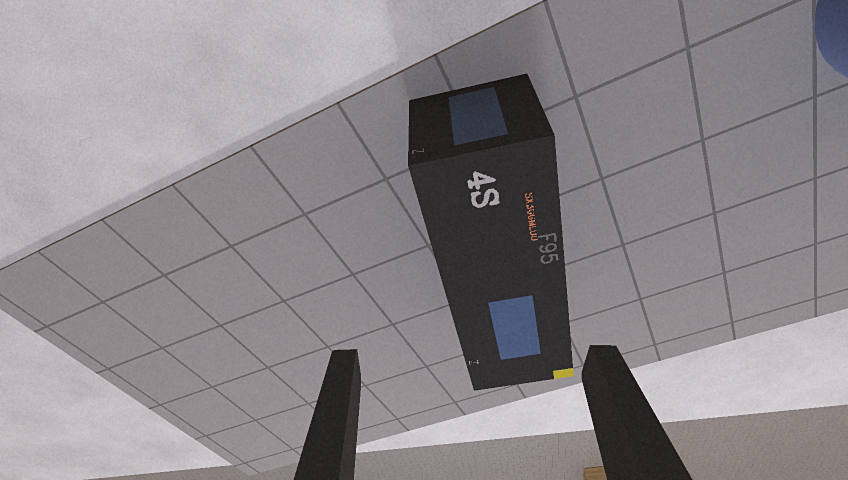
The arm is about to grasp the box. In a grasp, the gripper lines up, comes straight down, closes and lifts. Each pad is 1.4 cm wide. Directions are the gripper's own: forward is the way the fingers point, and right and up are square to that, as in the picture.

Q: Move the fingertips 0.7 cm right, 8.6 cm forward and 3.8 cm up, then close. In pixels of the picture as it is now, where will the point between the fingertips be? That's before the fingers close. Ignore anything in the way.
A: (476, 80)

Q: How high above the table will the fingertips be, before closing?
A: 2.1 cm

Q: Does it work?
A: No.
